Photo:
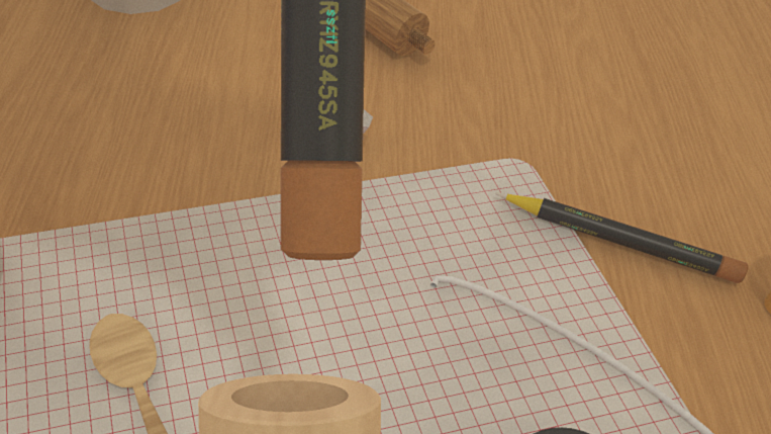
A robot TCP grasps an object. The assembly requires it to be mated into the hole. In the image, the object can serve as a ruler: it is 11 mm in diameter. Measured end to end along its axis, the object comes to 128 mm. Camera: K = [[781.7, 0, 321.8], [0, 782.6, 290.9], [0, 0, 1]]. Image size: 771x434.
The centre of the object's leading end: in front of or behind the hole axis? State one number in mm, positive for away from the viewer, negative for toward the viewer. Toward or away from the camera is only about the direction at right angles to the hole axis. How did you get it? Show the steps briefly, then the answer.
Leading end at [320, 256], hole at [290, 395]
Gap along the axis ≈ 19.7 mm
Pushed straight in, it lands at [320, 397]
Its miss has a component of 2.7 px toward the viewer
Scale that way ≈ 1.92 px/mm
Offset = 2.7 / 1.92 = 1.4 mm
Final answer: -1.4
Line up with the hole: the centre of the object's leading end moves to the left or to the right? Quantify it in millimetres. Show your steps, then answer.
Leading end at [320, 256], hole at [290, 395]
Gap along the axis ≈ 19.7 mm
Pushed straight in, it lands at [320, 397]
Its miss has a component of 30.5 px to the right
Scale that way ≈ 7.13 px/mm
Offset = 30.5 / 7.13 = 4.3 mm
Final answer: left, 4.3 mm
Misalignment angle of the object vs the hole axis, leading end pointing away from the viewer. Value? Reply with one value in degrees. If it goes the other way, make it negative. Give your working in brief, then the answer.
Leading end at [320, 256]
30 mm back along its center line: [323, 26]
If it were straight, that would be at [320, 27]
The difference has a component of 0.8 px toward the viewer
At about 1.53 px/mm, that's 0.8 / 1.53 = 0.5 mm
Its rear end leans asin(0.5 / 30) = 1° that way, so its leading end points away from the viewer
Final answer: 1
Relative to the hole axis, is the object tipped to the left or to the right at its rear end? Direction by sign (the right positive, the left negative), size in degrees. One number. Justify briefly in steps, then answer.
Leading end at [320, 256]
30 mm back along its center line: [323, 26]
If it were straight, that would be at [320, 27]
The difference has a component of 2.7 px to the right
At about 7.67 px/mm, that's 2.7 / 7.67 = 0.4 mm
Its rear end leans asin(0.4 / 30) = 1° that way, so its leading end points to the left
Final answer: 1
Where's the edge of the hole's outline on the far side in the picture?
[291, 380]
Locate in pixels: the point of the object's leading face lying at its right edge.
[353, 256]
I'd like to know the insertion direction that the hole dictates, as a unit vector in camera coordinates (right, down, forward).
[0.00, 0.99, 0.14]
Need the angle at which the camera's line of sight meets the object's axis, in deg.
84 degrees
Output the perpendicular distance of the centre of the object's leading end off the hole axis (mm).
4.5 mm
